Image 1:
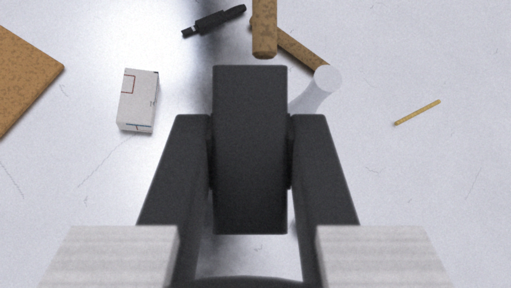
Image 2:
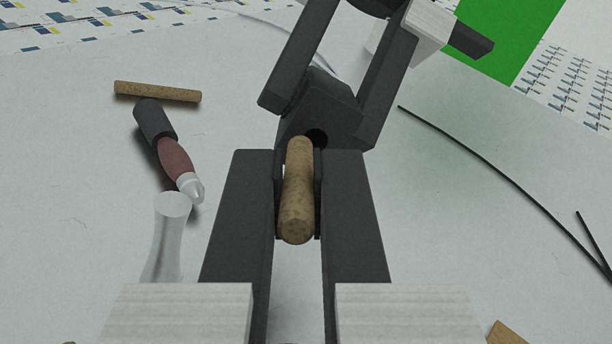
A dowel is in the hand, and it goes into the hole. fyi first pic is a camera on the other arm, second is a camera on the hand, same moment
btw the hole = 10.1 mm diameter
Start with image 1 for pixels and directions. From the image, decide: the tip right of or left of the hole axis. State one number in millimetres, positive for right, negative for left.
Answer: 5

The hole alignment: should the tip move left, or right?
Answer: left

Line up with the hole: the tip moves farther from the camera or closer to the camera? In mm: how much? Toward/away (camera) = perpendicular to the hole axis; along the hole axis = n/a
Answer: closer, 3 mm

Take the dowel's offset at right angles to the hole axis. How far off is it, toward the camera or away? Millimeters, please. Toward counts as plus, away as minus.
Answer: -3 mm

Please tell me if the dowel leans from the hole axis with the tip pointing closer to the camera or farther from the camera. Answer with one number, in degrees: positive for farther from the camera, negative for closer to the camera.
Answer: 0

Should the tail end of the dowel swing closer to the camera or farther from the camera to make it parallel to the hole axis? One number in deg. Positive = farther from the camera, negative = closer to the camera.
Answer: 0

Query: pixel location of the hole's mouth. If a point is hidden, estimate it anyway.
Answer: (250, 75)

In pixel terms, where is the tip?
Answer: (264, 57)

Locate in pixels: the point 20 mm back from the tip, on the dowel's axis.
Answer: (264, 5)

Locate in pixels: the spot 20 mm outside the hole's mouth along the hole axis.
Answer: (250, 22)

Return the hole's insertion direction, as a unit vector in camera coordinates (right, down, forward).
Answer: [0.00, 1.00, -0.01]

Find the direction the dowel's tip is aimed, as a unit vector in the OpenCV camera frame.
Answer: [0.00, 1.00, -0.02]

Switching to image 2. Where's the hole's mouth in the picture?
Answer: (315, 140)

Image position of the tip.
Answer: (300, 146)

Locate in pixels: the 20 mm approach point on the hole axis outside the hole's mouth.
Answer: (316, 158)

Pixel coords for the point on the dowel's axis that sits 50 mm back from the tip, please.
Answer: (297, 204)

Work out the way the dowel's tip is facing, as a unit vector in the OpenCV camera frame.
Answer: [0.00, -0.38, 0.93]

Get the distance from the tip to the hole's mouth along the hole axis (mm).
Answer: 7 mm

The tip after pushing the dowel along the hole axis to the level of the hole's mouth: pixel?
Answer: (300, 140)

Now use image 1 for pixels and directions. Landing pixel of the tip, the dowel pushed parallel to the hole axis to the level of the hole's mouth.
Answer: (264, 77)
